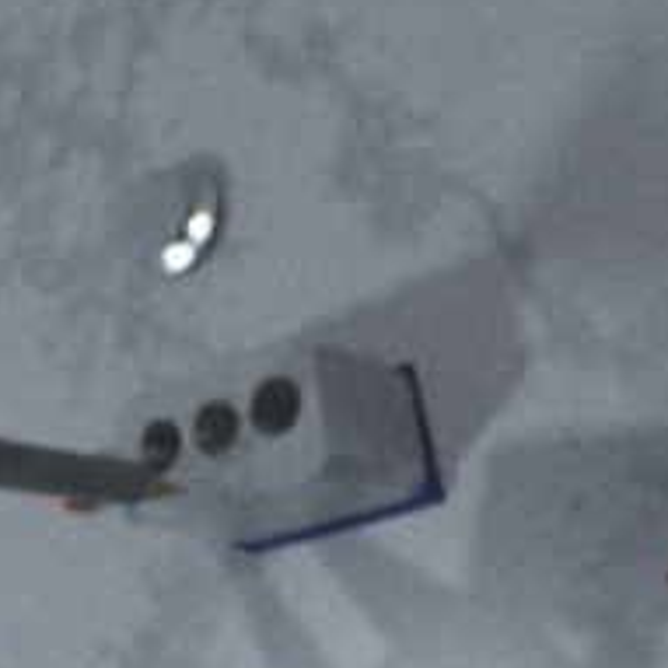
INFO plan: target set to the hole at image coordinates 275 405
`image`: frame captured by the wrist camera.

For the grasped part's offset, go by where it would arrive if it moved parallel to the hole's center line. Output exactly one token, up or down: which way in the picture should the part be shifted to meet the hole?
up

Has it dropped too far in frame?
Yes

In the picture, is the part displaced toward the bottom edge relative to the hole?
Yes

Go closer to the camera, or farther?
Closer.

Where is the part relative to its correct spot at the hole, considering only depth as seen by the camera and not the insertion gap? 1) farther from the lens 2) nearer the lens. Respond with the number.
1

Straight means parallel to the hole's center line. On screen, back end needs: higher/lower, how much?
Higher, 3°

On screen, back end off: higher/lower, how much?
Lower, 3°
